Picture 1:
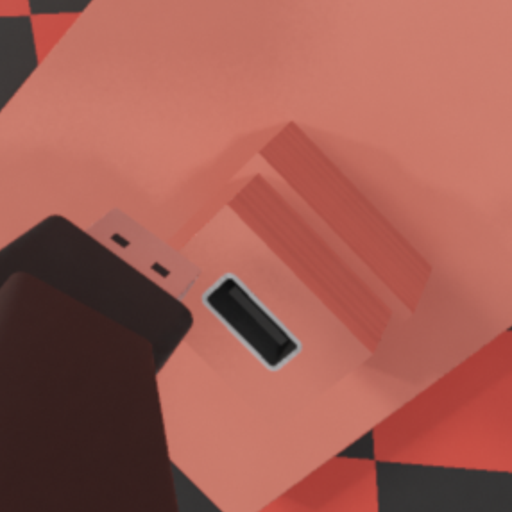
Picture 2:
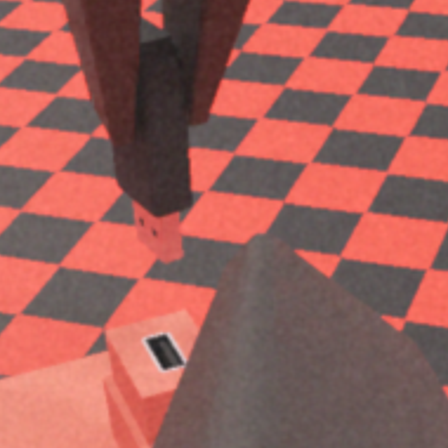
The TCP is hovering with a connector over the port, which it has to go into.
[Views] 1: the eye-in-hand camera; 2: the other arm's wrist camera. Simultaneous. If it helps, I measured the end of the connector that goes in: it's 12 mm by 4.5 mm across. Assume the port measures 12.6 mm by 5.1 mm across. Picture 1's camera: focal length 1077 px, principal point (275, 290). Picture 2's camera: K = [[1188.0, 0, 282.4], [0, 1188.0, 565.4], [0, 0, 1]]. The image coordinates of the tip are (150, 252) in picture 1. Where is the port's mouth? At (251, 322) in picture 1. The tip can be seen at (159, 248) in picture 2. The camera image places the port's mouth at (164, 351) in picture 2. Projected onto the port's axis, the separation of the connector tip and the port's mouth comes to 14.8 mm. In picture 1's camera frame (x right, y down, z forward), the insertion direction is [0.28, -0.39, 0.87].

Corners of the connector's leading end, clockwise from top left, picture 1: (115, 205), (203, 269), (183, 298), (97, 235)
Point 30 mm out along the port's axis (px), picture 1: (163, 444)
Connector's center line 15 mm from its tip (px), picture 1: (94, 304)
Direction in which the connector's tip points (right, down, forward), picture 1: [0.27, -0.38, 0.89]
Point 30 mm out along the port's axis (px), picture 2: (148, 223)
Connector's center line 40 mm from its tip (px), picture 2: (141, 58)
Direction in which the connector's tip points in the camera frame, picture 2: [0.01, 0.71, 0.71]
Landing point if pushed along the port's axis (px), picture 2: (167, 308)
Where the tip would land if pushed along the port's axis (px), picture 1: (196, 208)
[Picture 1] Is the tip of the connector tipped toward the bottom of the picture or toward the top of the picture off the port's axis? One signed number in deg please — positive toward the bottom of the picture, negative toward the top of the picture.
1
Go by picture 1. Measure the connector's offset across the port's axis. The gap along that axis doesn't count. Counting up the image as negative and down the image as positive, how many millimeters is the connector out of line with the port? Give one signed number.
-14.7 mm
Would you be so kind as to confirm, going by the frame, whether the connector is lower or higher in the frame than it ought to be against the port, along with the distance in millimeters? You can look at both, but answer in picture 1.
Higher, 14.7 mm
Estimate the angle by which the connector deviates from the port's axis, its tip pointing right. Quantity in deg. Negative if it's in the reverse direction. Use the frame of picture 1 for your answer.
-1
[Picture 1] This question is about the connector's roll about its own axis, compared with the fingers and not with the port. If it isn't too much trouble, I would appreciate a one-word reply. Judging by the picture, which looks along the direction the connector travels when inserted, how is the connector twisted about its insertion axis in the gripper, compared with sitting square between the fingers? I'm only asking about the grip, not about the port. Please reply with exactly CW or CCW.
CCW
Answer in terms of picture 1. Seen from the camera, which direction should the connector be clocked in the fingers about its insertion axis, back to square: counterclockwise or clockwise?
clockwise
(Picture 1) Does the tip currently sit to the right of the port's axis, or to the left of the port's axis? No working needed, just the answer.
Left
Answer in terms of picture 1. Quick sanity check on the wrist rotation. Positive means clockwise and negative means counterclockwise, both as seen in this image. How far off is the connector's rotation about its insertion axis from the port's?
-11°
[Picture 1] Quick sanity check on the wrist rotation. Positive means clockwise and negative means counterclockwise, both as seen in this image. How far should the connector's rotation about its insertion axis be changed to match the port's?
11°
